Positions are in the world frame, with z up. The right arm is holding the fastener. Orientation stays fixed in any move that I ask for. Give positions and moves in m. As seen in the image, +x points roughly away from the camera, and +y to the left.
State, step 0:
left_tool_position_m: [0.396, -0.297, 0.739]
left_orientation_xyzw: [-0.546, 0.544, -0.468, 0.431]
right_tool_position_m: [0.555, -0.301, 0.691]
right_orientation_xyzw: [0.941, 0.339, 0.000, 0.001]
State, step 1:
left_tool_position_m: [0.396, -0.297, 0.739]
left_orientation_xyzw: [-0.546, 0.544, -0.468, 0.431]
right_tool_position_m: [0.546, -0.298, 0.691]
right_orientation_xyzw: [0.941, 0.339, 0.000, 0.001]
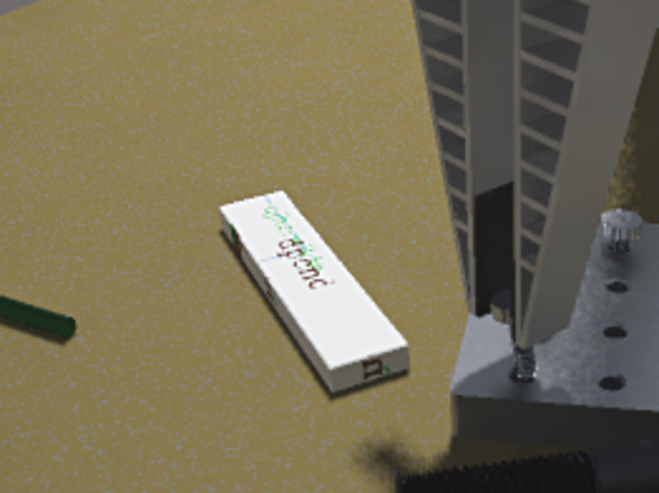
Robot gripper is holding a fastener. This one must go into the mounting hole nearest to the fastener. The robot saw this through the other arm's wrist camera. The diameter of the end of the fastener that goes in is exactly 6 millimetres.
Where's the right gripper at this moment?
[0.546, -0.298, 0.691]
